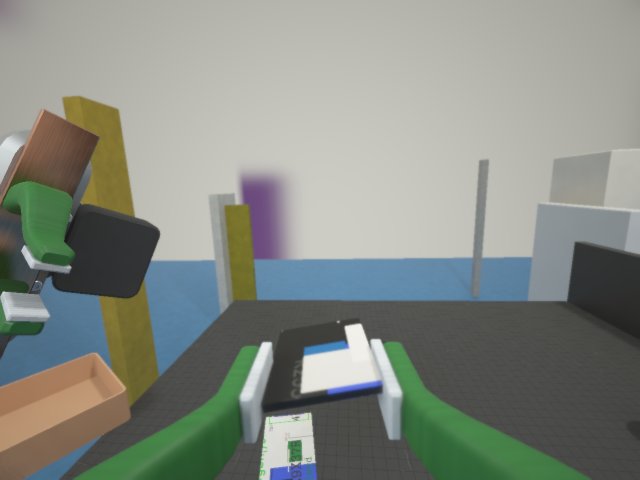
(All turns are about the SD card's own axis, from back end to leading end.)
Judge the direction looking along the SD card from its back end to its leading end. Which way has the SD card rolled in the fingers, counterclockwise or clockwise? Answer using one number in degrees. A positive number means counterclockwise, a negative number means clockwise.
8
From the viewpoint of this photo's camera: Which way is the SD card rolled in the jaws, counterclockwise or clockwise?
counterclockwise
